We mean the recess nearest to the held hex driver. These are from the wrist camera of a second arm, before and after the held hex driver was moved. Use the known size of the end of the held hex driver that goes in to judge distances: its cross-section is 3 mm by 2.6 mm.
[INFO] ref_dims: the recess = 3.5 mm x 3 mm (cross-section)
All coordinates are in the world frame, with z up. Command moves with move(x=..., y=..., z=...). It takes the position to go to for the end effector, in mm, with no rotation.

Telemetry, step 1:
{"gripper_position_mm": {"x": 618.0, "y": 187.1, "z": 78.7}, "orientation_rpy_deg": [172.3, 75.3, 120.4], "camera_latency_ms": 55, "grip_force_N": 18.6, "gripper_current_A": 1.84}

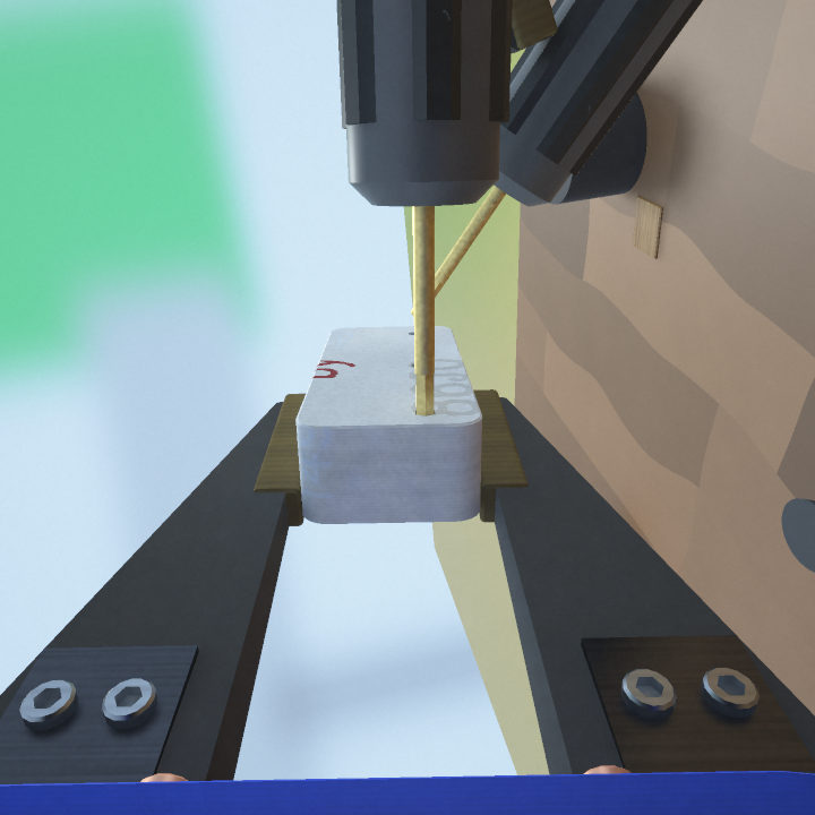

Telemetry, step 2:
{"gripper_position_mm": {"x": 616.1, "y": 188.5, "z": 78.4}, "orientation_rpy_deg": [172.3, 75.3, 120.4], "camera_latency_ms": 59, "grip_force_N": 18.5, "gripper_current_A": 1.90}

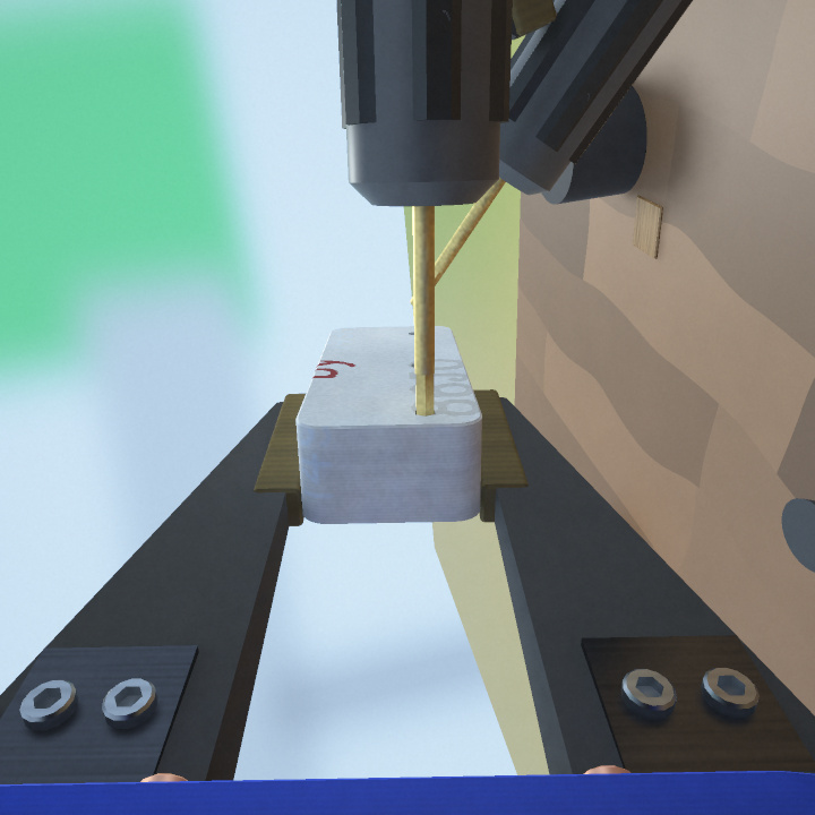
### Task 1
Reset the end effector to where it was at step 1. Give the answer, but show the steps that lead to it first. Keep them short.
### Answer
Now at {"x": 616.1, "y": 188.5, "z": 78.4}
Move by {"x": 1.9, "y": -1.4, "z": 0.3}
x: 616.1 + 1.9 = 618.0
y: 188.5 - 1.4 = 187.1
z: 78.4 + 0.3 = 78.7
Answer: move(x=618.0, y=187.1, z=78.7)
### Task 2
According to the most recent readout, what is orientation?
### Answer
[172.3, 75.3, 120.4]
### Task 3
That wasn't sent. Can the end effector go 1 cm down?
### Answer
move(x=616.1, y=188.5, z=68.4)
